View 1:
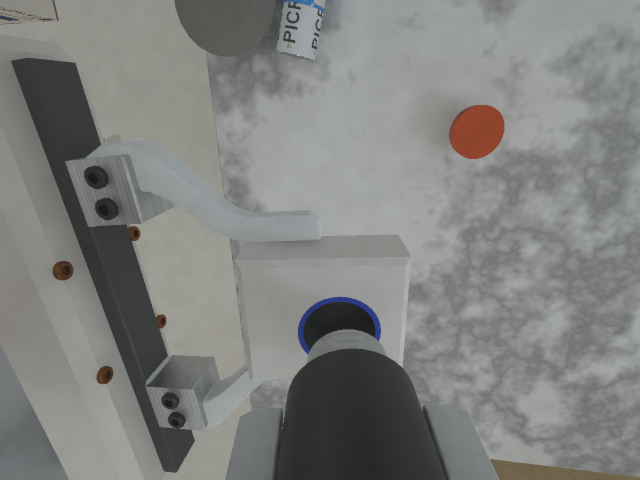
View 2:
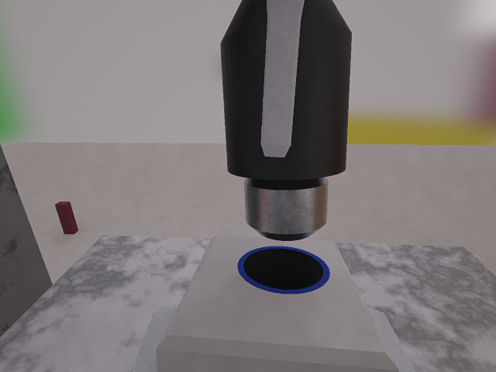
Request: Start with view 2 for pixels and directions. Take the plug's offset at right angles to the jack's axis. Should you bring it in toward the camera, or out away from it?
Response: In toward the camera

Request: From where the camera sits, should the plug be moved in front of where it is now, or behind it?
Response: in front

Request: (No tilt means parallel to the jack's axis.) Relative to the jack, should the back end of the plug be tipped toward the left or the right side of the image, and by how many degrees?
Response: Toward the right side, 3 degrees
